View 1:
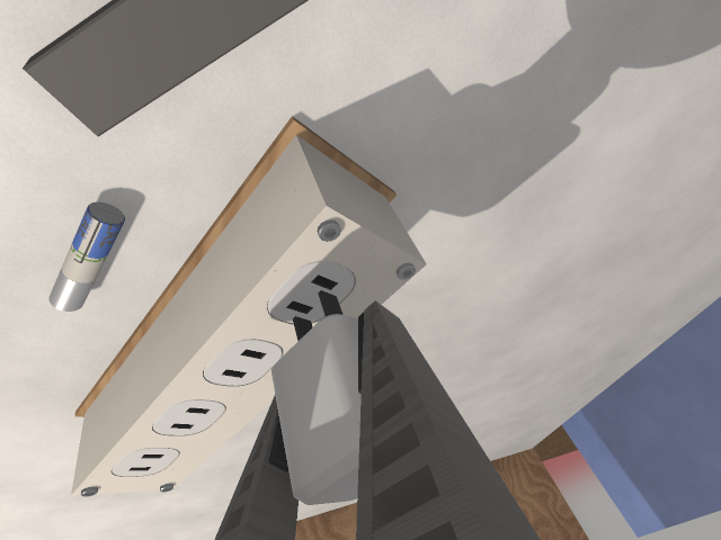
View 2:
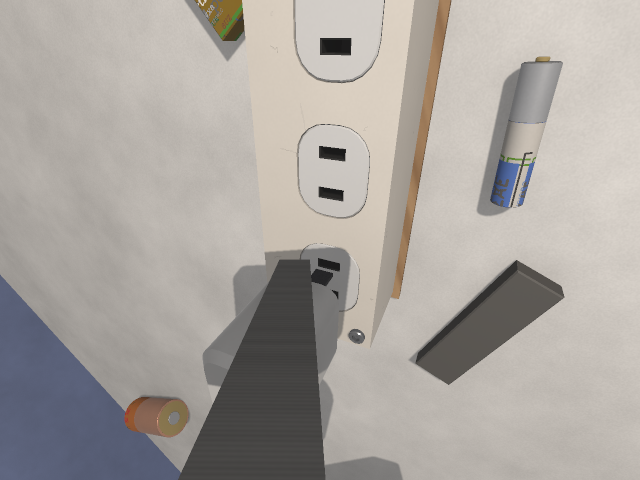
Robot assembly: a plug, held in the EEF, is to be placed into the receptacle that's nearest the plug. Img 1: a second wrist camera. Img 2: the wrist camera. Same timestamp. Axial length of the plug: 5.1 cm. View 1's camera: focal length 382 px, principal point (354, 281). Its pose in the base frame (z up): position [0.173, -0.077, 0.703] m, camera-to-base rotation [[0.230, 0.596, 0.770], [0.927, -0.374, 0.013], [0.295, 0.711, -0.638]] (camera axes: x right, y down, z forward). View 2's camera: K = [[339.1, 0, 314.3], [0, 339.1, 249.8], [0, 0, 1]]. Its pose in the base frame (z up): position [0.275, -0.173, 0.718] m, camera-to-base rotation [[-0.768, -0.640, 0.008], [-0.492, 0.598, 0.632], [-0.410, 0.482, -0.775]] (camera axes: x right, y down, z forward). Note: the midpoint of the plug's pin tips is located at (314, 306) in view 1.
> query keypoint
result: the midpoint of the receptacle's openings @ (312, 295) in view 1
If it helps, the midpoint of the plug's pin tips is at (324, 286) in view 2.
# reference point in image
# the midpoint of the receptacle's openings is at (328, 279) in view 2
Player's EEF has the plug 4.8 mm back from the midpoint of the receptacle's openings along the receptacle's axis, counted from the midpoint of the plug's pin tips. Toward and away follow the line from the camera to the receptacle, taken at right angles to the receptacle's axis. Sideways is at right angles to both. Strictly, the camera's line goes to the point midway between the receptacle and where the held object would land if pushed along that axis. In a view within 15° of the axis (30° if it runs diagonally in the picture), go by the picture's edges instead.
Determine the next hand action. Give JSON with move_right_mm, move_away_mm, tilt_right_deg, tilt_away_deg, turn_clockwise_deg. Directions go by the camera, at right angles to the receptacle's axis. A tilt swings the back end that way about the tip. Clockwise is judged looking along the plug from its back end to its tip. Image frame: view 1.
{"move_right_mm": 0.4, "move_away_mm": 0.3, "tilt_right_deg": 0, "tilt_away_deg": 0, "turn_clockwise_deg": 0}
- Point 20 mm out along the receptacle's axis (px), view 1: (327, 347)
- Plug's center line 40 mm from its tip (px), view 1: (351, 431)
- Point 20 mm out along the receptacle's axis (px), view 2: (304, 313)
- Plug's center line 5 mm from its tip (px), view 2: (318, 294)
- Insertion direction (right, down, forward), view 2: [0.41, -0.48, 0.77]
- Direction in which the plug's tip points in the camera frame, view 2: [0.41, -0.48, 0.78]
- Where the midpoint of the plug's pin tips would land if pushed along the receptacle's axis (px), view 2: (329, 279)
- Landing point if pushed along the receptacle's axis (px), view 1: (310, 295)
